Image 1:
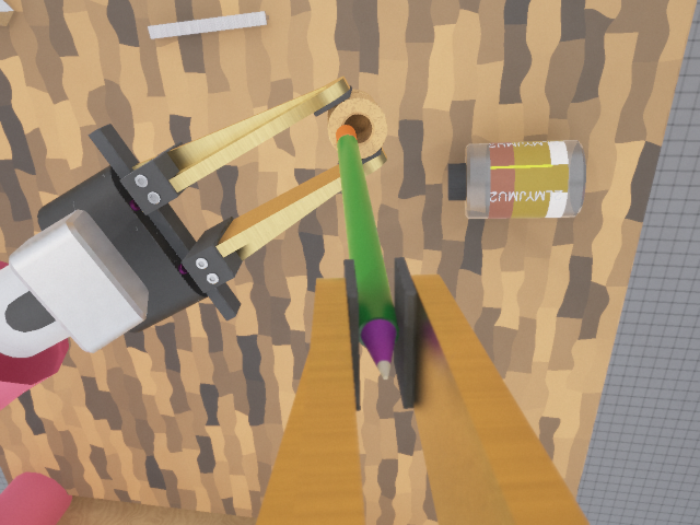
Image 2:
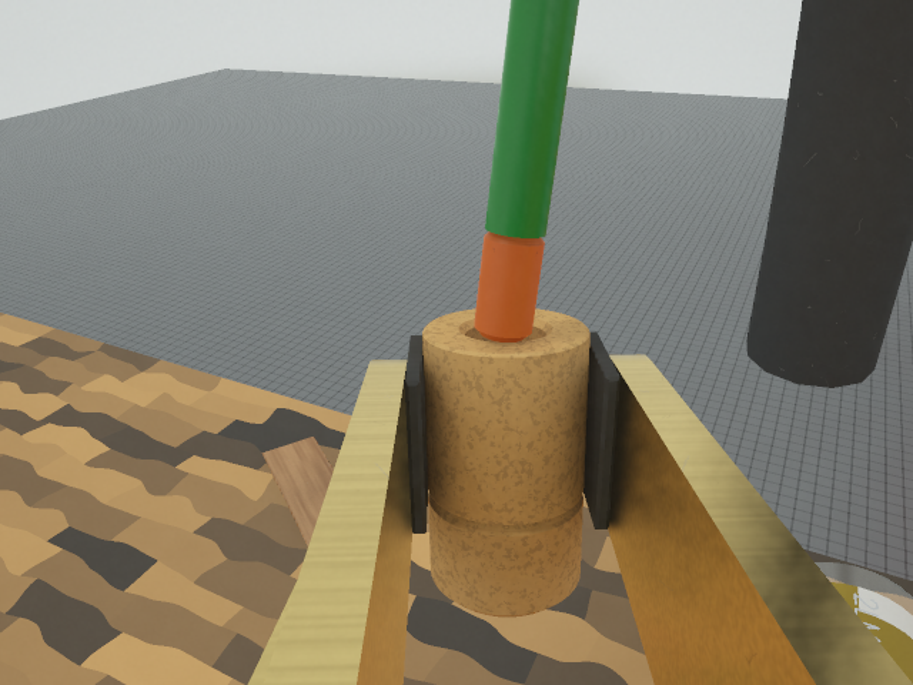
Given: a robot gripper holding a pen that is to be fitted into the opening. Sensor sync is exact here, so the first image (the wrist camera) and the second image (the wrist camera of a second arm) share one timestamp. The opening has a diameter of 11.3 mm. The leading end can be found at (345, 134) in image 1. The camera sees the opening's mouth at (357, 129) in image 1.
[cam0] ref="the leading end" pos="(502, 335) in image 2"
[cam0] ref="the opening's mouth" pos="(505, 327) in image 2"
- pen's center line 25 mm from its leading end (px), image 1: (349, 154)
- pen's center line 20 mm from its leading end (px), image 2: (521, 181)
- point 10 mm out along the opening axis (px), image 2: (505, 256)
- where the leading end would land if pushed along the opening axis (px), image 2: (502, 338)
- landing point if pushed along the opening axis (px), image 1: (345, 133)

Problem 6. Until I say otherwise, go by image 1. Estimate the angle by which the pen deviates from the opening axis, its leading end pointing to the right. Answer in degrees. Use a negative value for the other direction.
-1

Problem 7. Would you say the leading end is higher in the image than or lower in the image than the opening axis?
lower

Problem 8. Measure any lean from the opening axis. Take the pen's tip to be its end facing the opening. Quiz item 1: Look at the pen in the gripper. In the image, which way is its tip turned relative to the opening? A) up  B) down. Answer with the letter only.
A

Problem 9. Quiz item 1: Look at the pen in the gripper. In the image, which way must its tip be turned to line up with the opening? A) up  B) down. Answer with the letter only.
B

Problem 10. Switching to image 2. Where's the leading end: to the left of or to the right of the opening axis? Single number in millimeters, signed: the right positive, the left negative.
-0.5
